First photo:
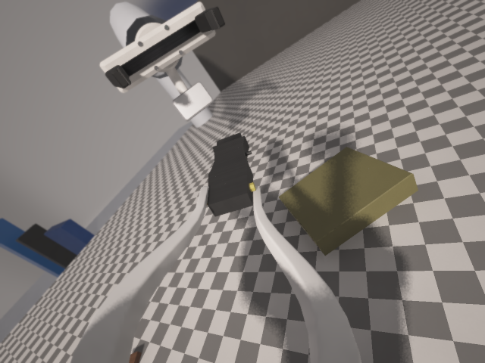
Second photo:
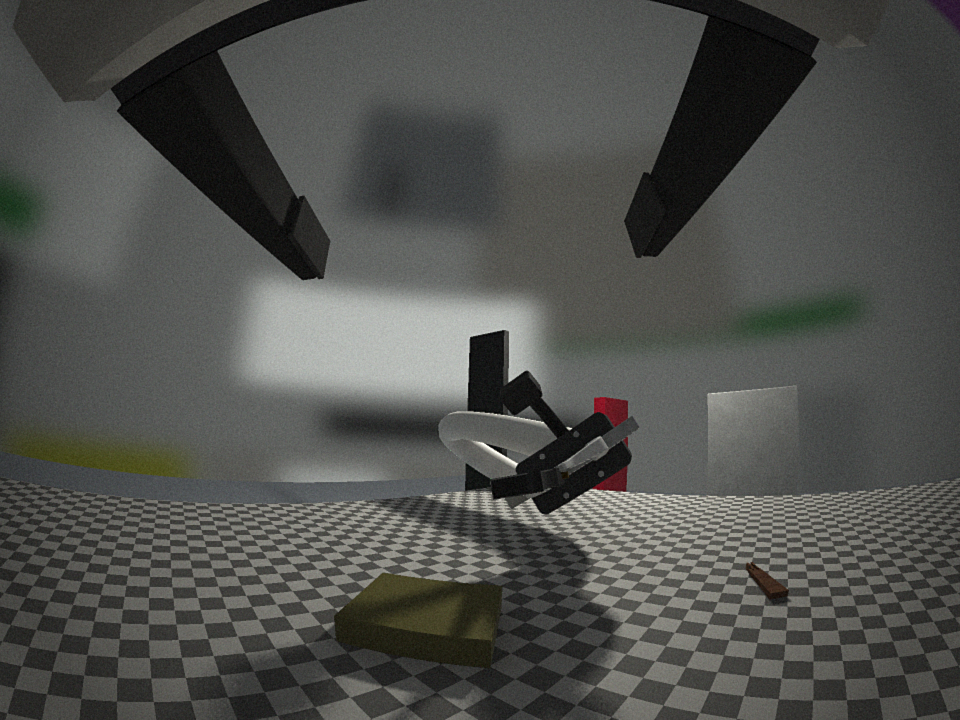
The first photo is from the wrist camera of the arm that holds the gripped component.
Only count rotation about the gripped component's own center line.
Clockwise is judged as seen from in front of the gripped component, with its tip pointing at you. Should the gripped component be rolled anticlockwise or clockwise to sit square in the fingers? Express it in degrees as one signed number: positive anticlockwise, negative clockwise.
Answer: +20.4
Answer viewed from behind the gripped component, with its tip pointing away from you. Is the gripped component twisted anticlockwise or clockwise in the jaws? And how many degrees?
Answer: anticlockwise, 20.4°
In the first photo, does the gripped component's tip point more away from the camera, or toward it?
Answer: away
